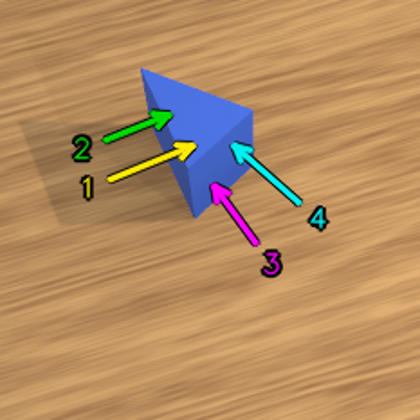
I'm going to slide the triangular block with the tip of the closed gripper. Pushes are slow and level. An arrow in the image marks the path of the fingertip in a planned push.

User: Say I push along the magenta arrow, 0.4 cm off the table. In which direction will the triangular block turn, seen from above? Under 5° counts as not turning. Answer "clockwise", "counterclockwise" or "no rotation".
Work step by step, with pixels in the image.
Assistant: The push goes from (255, 243) to (214, 186).
In the image, it goes mostly up.
The center of mass is at (196, 143). Projected to the push's height, it's at (199, 164).
The push's line passes through the center of mass.
Pushing up, through the center of mass, slides it with almost no turn.
Answer: no rotation
